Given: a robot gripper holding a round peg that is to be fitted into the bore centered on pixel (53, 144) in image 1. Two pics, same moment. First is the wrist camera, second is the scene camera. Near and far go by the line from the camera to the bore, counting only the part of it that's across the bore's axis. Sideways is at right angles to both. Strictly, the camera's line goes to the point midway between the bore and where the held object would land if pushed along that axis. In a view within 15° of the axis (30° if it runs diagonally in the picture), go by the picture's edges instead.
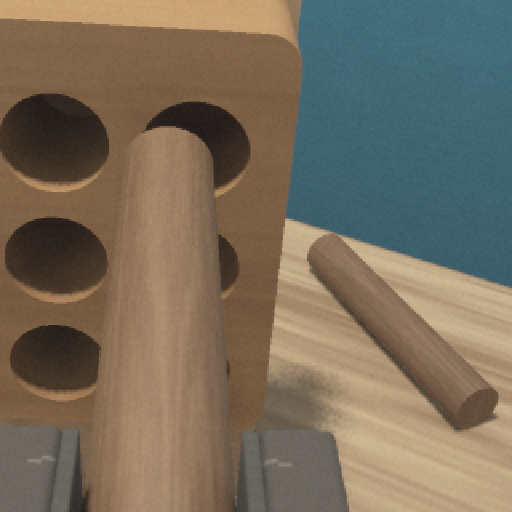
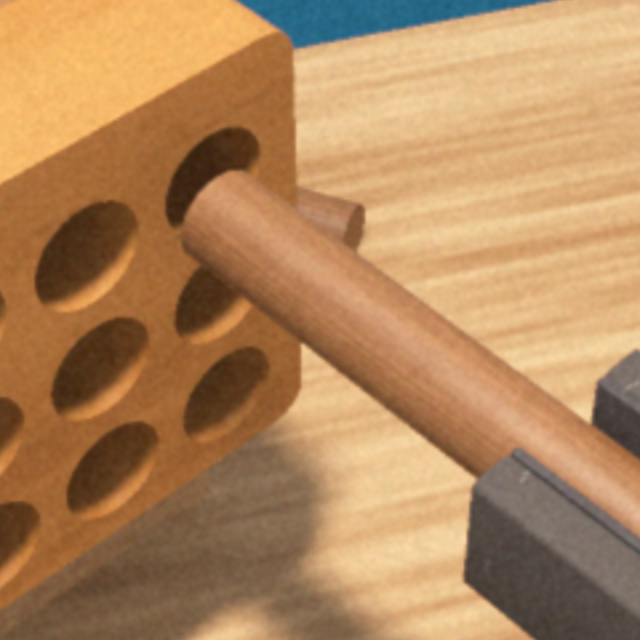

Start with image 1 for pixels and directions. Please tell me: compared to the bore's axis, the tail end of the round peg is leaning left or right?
right
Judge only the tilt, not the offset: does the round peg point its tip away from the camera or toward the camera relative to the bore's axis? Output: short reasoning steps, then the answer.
Tip at (167, 167)
50 mm back along its center line: (161, 400)
If it were straight, that would be at (144, 385)
The difference has a component of 11.4 px away from the camera
At about 6.99 px/mm, that's 11.4 / 6.99 = 1.6 mm
Its tail end leans asin(1.6 / 50) = 2° that way, so its tip points toward the camera
So: toward
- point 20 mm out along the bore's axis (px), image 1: (30, 205)
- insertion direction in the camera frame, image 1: [0.03, -0.44, 0.90]
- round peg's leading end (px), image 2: (218, 214)
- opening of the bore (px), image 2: (87, 256)
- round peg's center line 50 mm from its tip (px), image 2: (471, 405)
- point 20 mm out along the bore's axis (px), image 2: (175, 331)
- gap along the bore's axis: 6.1 mm
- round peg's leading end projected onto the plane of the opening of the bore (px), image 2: (191, 193)
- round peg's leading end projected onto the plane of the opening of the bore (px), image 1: (169, 149)
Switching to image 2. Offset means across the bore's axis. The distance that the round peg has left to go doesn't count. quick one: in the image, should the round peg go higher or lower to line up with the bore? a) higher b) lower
b
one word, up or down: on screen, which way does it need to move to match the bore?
down
